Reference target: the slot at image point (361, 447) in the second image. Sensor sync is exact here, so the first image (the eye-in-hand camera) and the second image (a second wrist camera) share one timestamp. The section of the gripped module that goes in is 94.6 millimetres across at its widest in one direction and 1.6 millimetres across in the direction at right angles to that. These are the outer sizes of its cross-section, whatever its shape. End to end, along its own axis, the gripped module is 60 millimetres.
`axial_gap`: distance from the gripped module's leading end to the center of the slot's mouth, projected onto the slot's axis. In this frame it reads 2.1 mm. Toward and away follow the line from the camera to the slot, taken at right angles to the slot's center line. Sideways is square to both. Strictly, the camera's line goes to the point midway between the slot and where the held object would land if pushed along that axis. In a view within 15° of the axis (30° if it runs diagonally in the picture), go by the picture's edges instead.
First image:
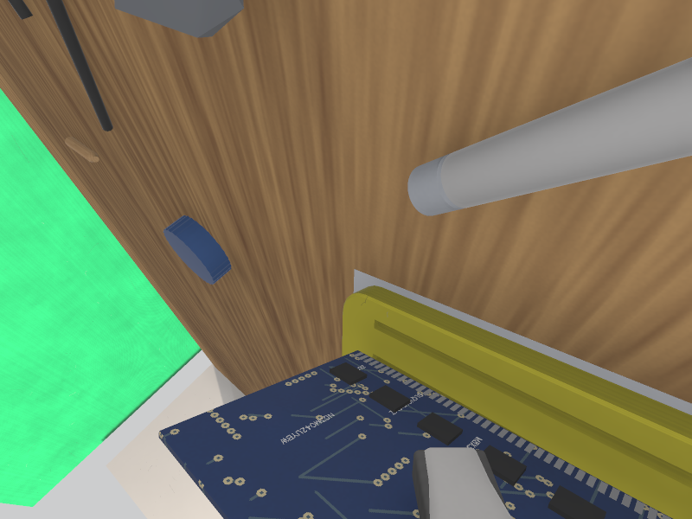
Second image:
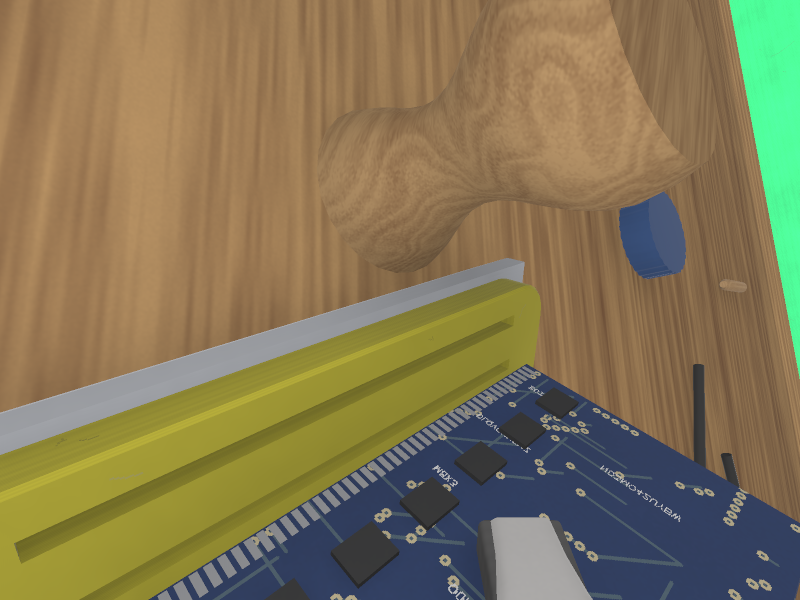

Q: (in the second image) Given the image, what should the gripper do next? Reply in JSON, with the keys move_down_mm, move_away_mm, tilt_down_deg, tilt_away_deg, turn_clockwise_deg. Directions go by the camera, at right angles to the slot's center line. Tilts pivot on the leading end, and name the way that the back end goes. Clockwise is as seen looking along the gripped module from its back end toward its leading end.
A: {"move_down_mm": 2.0, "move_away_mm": -4.6, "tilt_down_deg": -6, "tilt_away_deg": -7, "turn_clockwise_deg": 1}
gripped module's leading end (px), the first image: (511, 435)
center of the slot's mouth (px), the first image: (533, 448)
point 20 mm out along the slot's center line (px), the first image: (493, 507)
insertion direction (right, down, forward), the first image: [0.70, -0.27, 0.67]
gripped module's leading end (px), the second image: (387, 452)
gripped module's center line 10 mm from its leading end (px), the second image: (425, 487)
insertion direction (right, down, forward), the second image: [-0.70, -0.27, 0.67]
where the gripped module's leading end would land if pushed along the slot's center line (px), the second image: (380, 447)
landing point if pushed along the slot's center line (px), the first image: (515, 430)
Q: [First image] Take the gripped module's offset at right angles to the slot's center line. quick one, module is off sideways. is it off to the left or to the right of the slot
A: to the left
